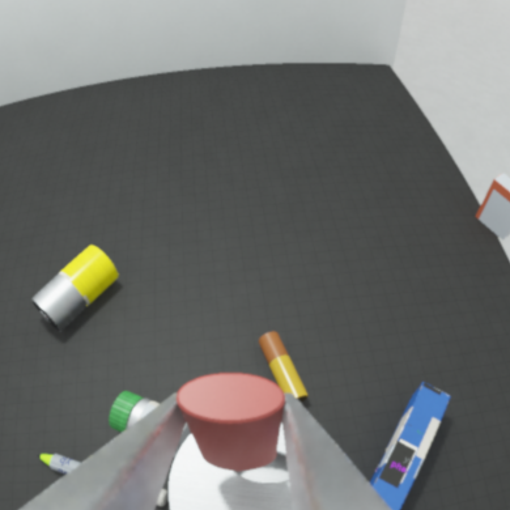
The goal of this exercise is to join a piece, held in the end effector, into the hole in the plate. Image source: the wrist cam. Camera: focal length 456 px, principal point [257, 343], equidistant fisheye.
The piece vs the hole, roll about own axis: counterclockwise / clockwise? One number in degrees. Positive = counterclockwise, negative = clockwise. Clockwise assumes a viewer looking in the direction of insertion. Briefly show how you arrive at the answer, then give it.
Across its lower end, its midline runs from [203, 452] to [274, 453]
Matched to the hole, that would run from [204, 448] to [273, 457]
So it's rolled about 7° counterclockwise
Answer: 7

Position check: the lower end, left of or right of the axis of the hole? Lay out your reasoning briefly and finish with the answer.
Lower end at [238, 453], hole at [263, 465]
Gap along the axis ≈ 30.8 mm
Pushed straight in, it lands at [240, 467]
Its miss has a component of 23.0 px left
Scale that way ≈ 1.76 px/mm
Offset = 23.0 / 1.76 = 13.1 mm
Answer: Left

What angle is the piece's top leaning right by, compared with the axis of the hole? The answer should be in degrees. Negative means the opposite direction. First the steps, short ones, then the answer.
Lower end at [238, 453]
50 mm back along its center line: [233, 421]
If it were straight, that would be at [233, 421]
The difference has a component of 0.0 px left
At about 2.48 px/mm, that's 0.0 / 2.48 = 0.0 mm
Its top leans asin(0.0 / 50) = 0° that way
Answer: 0

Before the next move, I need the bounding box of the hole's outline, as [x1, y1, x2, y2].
[230, 449, 297, 482]

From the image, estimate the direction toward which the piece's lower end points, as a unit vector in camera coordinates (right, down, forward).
[0.00, 0.48, 0.88]

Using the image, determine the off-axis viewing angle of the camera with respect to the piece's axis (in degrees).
15

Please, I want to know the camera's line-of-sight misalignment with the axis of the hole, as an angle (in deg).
13

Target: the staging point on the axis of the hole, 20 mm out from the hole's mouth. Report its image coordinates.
[264, 456]

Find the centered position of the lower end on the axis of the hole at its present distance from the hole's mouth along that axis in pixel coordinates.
[264, 451]
